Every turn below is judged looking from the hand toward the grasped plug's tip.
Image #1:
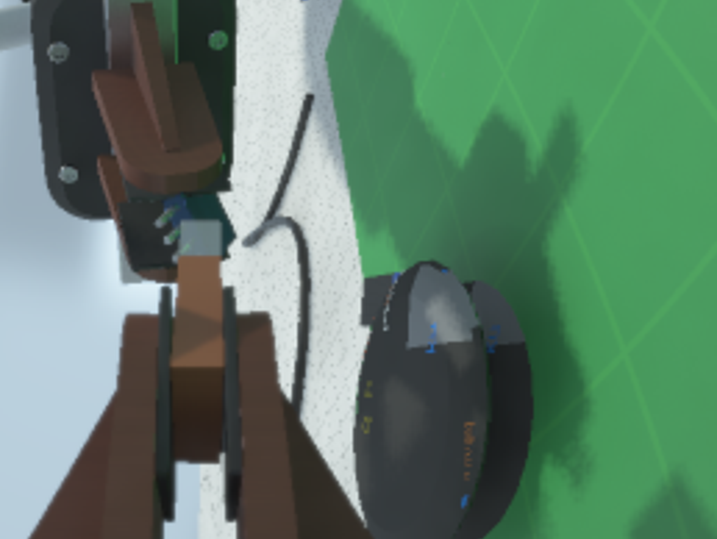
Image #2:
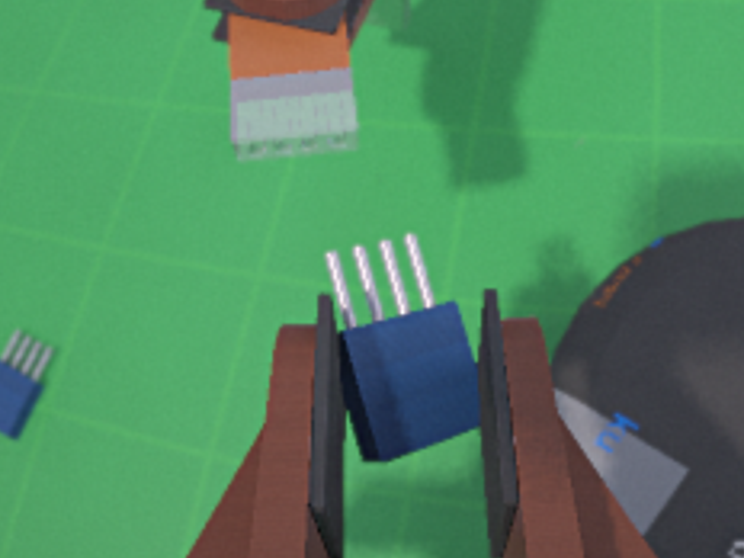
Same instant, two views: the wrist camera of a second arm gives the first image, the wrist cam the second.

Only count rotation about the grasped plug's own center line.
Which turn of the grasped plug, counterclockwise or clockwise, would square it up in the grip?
Counterclockwise
